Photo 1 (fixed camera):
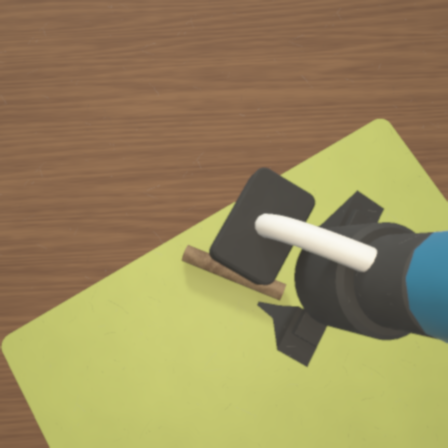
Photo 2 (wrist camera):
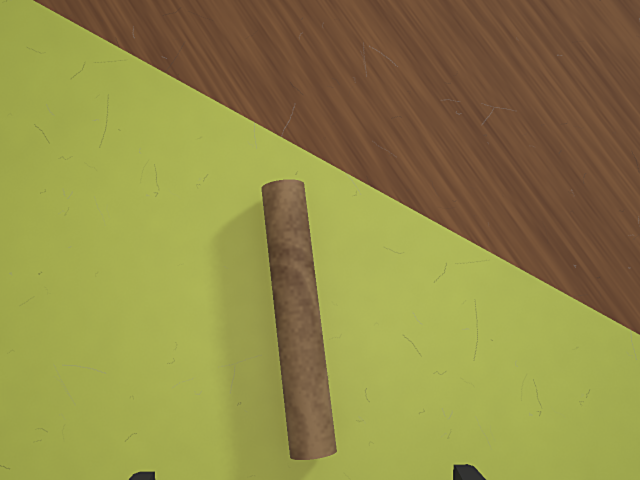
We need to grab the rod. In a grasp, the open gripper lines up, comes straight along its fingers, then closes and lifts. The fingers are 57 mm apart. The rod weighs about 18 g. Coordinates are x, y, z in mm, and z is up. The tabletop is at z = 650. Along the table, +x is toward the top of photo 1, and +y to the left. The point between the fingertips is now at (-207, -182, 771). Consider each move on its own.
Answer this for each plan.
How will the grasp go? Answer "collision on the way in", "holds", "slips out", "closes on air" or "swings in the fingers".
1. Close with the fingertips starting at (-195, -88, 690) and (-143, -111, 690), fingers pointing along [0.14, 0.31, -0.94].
closes on air
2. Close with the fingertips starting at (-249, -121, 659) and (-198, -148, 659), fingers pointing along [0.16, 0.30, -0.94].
collision on the way in
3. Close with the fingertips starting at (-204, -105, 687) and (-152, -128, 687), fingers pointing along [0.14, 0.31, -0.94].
closes on air
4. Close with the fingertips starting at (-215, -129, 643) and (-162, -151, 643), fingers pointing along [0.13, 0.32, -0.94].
collision on the way in
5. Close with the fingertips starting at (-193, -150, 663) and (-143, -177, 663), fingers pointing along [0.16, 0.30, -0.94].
collision on the way in
